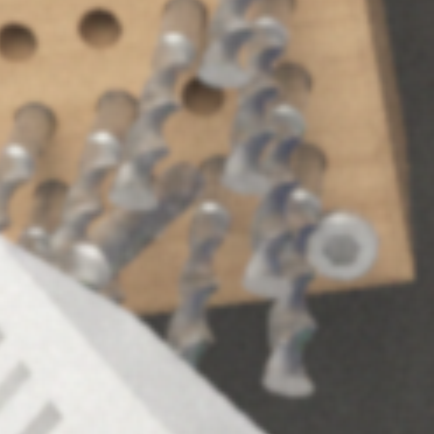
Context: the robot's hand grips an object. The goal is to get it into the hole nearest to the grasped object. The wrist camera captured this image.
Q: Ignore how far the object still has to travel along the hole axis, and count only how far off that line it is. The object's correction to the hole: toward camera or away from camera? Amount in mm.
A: Away from camera, 1 mm.
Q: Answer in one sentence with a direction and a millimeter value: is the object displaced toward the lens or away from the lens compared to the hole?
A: It is displaced 1 mm toward the lens.
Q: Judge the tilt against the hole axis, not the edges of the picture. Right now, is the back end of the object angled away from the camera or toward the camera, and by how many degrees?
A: Toward the camera, 6 degrees
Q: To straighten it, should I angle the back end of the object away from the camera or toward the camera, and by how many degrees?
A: Away from the camera, 6 degrees
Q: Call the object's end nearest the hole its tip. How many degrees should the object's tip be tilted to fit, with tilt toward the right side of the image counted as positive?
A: -14°
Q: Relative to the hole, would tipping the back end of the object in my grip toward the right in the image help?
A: Yes
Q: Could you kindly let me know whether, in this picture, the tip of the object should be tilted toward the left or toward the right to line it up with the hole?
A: The tip should be tilted toward the left.
